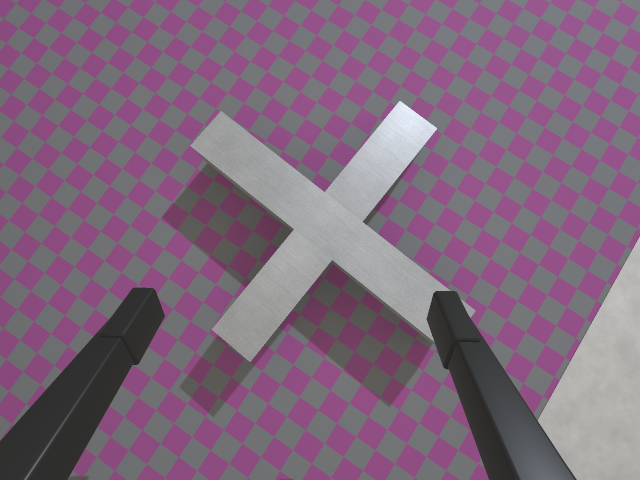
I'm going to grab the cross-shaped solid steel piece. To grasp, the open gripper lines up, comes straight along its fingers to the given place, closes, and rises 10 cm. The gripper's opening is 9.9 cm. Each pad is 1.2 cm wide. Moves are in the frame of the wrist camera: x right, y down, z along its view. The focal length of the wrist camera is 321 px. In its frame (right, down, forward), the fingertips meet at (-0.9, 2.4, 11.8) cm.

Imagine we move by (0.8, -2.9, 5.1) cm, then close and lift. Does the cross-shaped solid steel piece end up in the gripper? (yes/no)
no

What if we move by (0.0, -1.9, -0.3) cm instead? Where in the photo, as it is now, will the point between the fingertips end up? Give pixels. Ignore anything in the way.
(294, 253)

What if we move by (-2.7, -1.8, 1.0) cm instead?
(228, 254)

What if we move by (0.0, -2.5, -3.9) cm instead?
(282, 235)

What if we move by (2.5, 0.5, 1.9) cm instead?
(355, 308)
